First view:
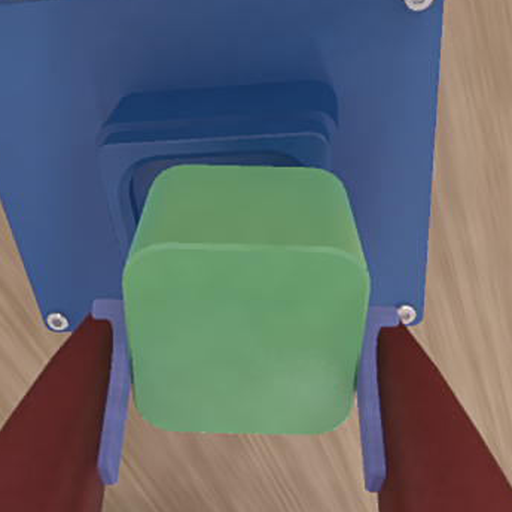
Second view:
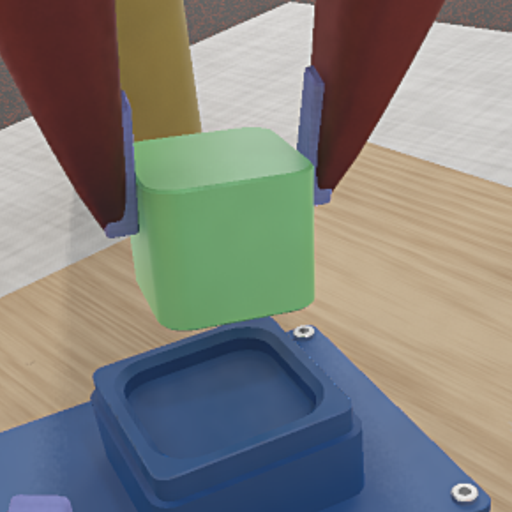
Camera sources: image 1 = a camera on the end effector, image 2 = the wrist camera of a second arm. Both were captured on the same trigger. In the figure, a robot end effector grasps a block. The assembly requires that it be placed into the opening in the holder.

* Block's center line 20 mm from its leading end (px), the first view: [245, 311]
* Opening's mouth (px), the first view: [221, 242]
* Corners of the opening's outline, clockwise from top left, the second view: [112, 373], [256, 324], [329, 401], [169, 462]
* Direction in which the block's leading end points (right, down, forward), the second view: [0.04, 0.79, 0.61]
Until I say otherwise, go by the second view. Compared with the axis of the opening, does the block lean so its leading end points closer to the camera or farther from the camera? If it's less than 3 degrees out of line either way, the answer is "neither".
Closer
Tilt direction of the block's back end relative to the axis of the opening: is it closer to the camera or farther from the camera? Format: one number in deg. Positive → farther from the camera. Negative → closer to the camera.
5
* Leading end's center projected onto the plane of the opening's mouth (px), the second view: [233, 358]
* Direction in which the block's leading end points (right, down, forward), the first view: [0.02, -0.54, 0.84]
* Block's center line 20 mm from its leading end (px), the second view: [216, 205]
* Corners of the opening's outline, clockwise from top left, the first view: [119, 166], [305, 156], [313, 309], [153, 313]
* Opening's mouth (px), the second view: [216, 387]
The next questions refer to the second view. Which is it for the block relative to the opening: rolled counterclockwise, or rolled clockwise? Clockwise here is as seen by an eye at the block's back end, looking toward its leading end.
Clockwise
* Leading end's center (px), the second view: [223, 289]
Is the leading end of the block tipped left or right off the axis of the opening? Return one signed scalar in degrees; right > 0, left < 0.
-4
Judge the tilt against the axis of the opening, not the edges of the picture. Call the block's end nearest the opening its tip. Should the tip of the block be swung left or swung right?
It should be swung right.
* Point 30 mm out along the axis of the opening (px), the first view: [202, 325]
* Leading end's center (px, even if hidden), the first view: [246, 254]
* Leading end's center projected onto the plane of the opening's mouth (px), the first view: [255, 205]
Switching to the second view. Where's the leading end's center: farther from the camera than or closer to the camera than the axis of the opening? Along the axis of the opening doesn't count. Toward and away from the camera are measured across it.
Farther
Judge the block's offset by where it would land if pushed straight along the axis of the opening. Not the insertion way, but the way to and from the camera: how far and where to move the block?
11.2 mm closer to the camera
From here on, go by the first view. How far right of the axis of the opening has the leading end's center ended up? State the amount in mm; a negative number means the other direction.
5.6
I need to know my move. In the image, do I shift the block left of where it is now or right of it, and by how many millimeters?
Left of it, 5.6 mm
